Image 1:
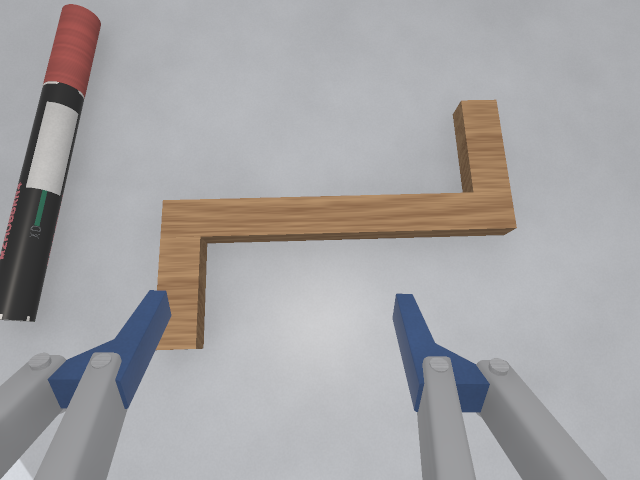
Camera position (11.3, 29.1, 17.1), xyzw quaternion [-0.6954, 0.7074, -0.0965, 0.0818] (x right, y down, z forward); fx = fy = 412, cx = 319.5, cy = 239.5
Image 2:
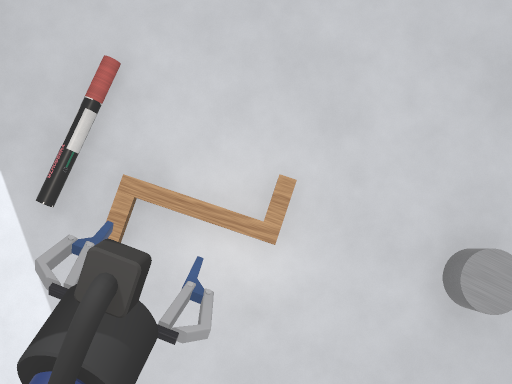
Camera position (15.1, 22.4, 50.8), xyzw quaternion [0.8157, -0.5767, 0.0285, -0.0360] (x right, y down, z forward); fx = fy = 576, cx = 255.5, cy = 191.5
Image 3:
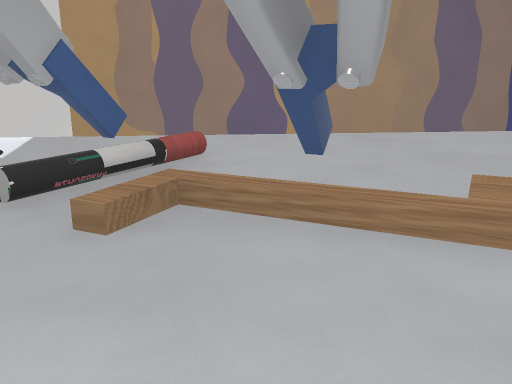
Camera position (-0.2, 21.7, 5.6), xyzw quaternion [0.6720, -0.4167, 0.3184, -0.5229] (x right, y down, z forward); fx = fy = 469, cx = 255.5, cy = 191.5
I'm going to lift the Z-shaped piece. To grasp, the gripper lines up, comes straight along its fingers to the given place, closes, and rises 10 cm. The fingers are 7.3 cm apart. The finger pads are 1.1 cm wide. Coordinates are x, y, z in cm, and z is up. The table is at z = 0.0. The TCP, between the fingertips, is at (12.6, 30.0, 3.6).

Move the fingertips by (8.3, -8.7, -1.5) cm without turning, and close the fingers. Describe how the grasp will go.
The fingers miss it, and close on air.

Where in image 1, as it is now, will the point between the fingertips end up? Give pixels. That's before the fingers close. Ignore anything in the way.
(495, 101)

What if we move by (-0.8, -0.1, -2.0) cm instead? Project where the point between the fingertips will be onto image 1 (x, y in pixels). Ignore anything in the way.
(289, 333)

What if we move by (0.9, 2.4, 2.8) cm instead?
(184, 263)
